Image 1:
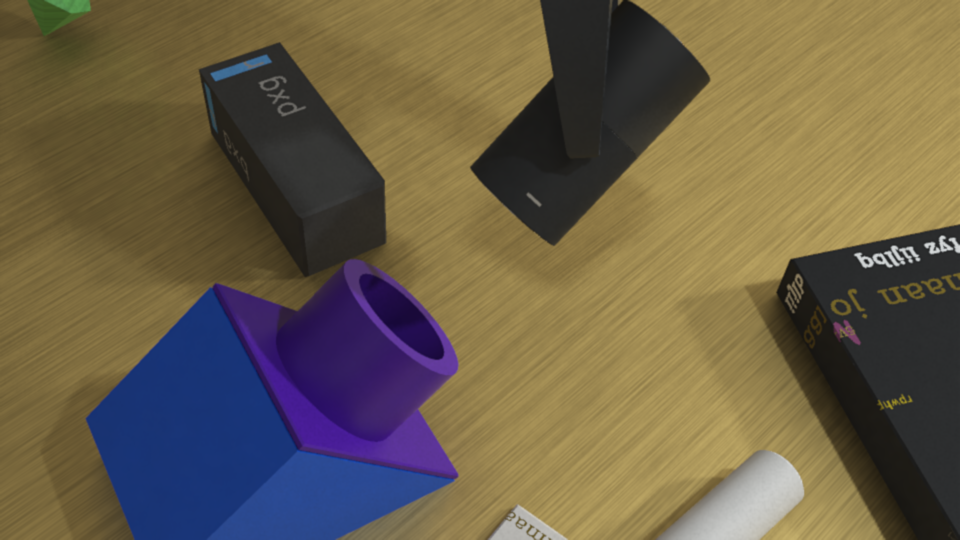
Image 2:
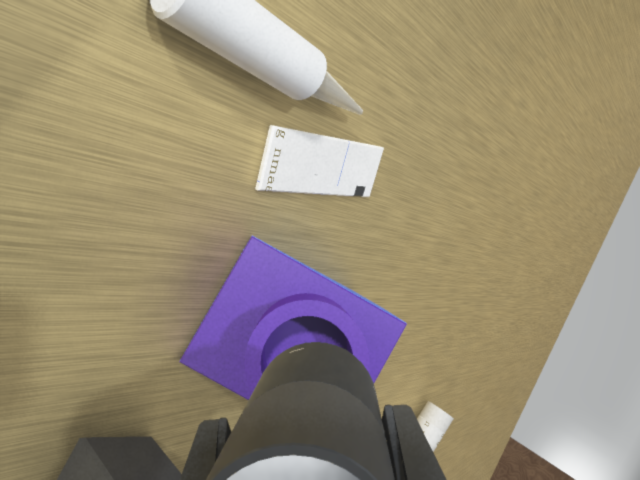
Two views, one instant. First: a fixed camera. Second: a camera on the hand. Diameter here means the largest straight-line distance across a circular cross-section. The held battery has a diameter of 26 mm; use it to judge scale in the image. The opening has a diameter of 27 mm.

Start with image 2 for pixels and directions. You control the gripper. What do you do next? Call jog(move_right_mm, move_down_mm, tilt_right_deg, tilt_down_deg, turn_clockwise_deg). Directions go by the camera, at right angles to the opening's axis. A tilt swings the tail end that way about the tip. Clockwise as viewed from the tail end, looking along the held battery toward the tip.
jog(-1.1, -0.2, 5, -3, 0)
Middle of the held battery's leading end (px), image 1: [511, 207]
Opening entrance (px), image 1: [402, 316]
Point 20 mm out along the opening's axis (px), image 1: [462, 257]
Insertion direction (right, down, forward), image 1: [-0.70, 0.68, 0.22]
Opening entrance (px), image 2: [307, 362]
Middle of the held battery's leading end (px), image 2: [316, 401]
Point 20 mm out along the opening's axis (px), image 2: [309, 380]
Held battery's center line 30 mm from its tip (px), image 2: [306, 469]
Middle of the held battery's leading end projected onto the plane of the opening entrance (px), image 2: [311, 363]
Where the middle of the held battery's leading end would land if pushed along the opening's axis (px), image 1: [400, 316]
